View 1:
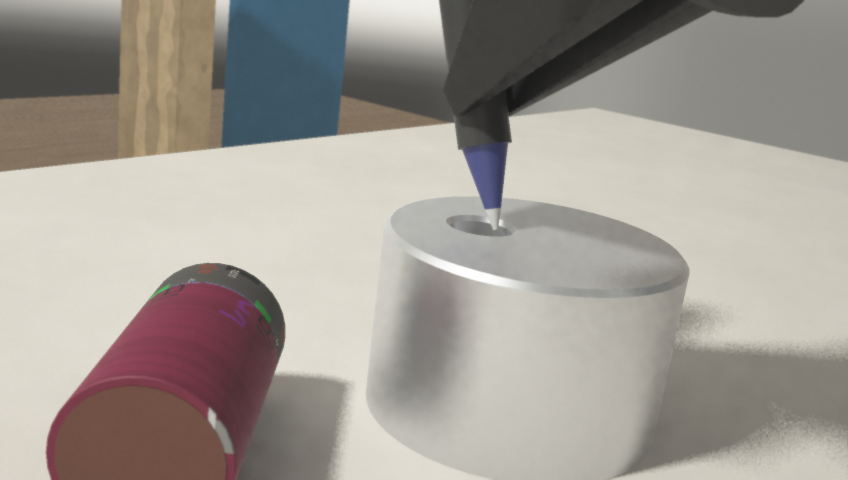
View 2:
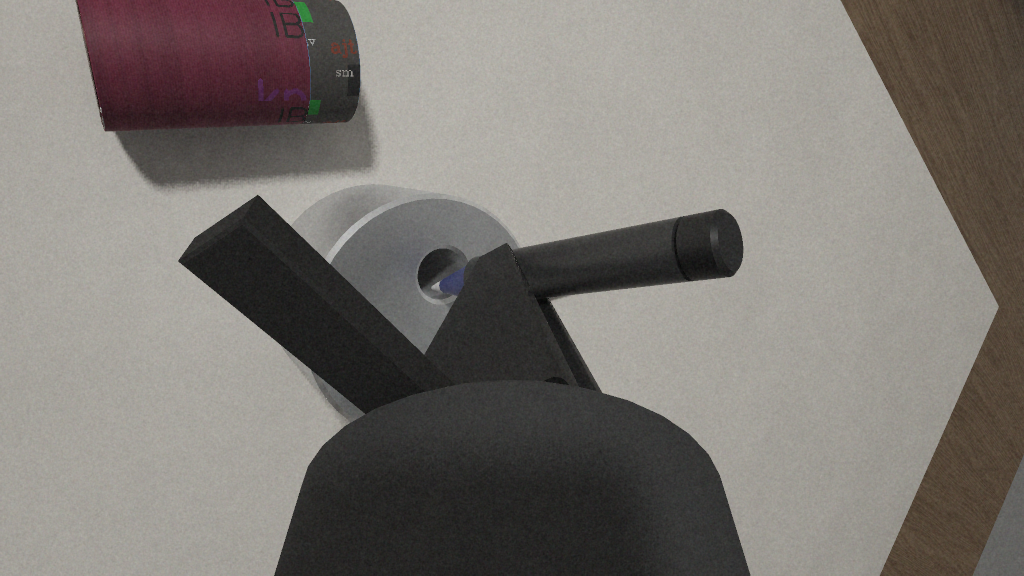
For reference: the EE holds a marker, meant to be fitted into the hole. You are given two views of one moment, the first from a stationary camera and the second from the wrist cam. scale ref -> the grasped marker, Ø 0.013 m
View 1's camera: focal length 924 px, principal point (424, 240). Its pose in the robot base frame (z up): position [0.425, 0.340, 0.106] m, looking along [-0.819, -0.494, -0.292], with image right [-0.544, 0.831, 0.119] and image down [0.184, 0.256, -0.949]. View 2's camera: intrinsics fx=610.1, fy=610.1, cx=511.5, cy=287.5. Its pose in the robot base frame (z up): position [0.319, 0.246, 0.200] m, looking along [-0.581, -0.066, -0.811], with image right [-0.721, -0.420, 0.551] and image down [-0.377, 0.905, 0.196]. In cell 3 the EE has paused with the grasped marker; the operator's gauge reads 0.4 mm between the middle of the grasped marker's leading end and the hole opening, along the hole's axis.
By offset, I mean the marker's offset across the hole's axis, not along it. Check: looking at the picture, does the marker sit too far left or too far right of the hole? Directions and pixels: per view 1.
Too far right

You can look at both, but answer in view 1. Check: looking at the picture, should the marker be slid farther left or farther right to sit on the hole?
Farther left

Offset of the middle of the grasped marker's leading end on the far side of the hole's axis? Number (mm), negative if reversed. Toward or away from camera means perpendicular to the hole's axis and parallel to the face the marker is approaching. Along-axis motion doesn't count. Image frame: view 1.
-3

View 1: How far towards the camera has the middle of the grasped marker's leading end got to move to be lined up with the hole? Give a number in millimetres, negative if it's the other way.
-3

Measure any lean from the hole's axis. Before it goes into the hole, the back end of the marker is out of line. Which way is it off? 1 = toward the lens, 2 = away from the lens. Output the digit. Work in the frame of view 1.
2

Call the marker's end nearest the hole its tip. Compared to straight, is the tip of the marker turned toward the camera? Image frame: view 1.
Yes

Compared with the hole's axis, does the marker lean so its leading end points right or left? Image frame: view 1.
right
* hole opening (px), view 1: (481, 225)
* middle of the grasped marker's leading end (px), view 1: (495, 229)
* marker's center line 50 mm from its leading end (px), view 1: (468, 21)
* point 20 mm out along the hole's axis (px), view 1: (493, 144)
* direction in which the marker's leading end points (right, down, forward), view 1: [0.13, 0.99, 0.03]
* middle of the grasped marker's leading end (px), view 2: (433, 287)
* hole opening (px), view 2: (443, 274)
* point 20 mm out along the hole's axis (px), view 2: (478, 288)
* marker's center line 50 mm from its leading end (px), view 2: (571, 266)
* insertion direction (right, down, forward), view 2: [-0.55, -0.20, 0.81]
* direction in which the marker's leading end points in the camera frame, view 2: [-0.73, 0.10, 0.68]
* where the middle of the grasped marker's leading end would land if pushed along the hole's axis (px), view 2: (432, 287)
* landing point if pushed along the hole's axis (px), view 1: (495, 231)
